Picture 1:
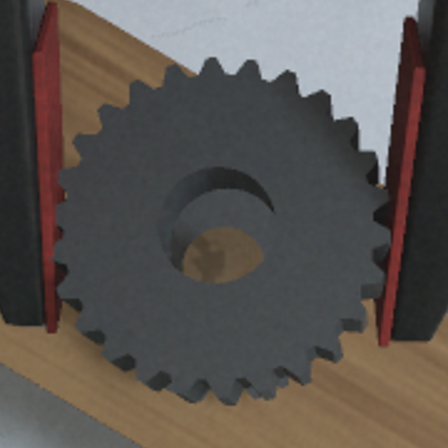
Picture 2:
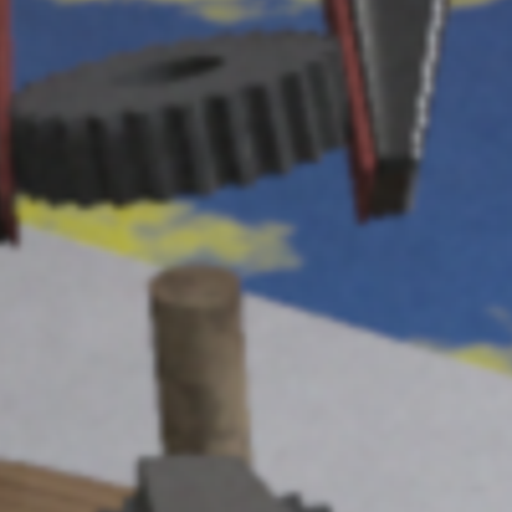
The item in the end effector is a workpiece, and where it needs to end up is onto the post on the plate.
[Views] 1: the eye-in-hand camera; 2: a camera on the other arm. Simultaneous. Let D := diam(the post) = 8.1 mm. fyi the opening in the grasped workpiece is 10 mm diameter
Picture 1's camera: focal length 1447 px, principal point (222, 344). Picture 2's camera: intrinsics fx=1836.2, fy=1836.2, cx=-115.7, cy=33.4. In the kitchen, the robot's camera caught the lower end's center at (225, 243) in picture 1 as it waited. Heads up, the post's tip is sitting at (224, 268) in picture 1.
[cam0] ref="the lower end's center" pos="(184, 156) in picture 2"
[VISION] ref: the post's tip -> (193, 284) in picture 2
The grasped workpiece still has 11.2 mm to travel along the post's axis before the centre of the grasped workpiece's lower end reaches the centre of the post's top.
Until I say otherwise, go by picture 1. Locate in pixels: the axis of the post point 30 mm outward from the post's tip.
(225, 253)
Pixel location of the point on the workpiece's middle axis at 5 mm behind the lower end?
(219, 231)
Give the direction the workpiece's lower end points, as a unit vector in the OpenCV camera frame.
[0.11, 0.14, 0.98]
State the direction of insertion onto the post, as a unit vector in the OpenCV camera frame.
[0.00, -0.01, 1.00]
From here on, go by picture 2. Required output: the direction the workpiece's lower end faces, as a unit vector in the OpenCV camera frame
[0.22, 0.97, 0.14]
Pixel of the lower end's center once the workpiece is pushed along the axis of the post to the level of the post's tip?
(193, 275)
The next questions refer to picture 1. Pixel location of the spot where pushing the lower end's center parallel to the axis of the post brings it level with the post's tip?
(225, 249)
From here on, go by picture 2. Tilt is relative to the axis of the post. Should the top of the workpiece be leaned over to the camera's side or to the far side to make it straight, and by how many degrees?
To the camera's side, 8 degrees.
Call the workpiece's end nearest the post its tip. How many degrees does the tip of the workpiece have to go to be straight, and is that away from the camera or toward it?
8°, away from the camera
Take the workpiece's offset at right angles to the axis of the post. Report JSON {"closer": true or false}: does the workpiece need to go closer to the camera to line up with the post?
{"closer": true}
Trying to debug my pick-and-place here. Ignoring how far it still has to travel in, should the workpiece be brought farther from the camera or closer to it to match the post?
Closer
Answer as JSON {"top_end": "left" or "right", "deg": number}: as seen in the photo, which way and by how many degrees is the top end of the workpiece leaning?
{"top_end": "left", "deg": 7}
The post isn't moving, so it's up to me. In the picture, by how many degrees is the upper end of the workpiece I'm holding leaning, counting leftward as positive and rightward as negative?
7°
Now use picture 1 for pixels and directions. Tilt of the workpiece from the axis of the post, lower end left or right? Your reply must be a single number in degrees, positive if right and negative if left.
6
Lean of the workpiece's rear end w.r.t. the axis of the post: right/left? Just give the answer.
left
